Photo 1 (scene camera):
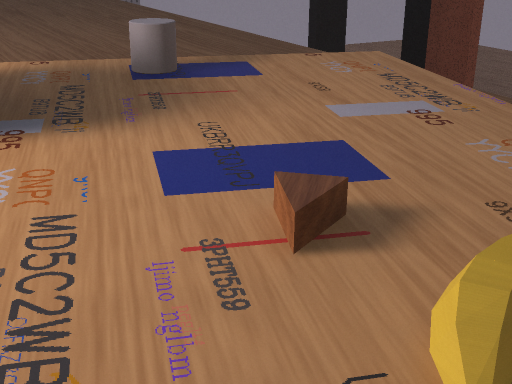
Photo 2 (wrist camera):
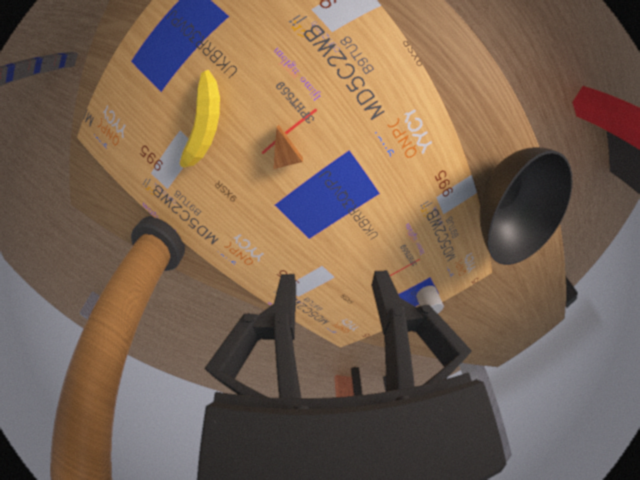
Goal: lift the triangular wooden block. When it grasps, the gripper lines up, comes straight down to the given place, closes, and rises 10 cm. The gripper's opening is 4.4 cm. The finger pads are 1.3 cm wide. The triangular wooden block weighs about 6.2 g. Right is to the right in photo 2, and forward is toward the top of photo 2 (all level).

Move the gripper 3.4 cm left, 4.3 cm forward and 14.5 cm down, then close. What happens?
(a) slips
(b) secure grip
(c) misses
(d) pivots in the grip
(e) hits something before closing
b

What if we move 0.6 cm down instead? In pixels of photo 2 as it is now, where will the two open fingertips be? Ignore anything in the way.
(296, 273) and (370, 270)

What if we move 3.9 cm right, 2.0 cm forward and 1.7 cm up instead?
(375, 278) and (454, 271)

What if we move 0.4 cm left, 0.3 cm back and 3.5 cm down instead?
(292, 246) and (355, 245)

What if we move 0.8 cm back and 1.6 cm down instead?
(297, 270) and (365, 268)

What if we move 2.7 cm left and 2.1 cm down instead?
(255, 257) and (323, 255)

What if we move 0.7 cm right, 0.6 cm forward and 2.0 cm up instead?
(308, 303) and (395, 298)

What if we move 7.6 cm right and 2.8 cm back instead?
(409, 302) and (460, 296)

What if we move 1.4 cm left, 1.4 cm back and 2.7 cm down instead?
(278, 266) and (341, 264)
